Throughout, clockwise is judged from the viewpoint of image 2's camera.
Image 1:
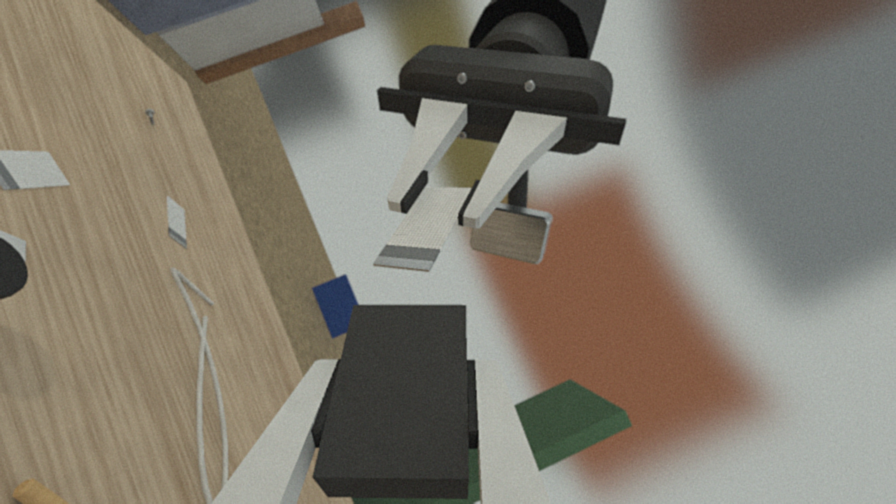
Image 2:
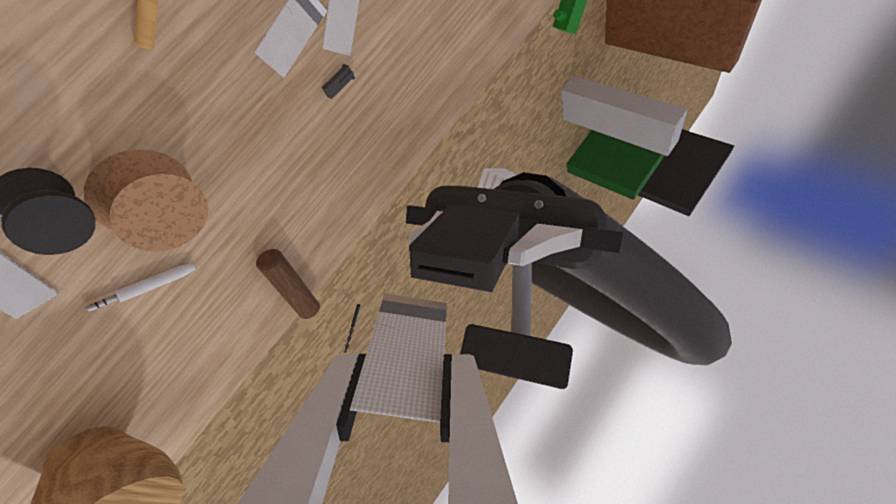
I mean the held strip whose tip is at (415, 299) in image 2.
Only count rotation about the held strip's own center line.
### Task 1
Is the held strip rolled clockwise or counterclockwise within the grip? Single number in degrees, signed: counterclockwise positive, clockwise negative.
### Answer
-11

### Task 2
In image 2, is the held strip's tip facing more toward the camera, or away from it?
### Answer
Away

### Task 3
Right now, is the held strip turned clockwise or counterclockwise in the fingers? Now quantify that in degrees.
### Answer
Clockwise, 11°
